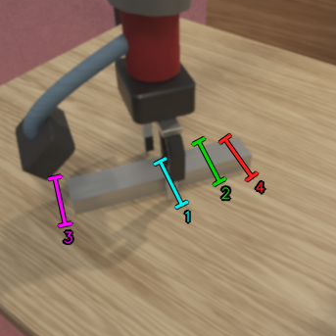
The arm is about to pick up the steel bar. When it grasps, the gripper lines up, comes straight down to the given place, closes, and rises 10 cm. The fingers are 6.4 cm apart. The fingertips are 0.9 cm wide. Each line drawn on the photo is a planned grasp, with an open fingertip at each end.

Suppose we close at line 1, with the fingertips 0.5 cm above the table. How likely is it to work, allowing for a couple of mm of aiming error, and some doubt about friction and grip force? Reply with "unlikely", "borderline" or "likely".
likely
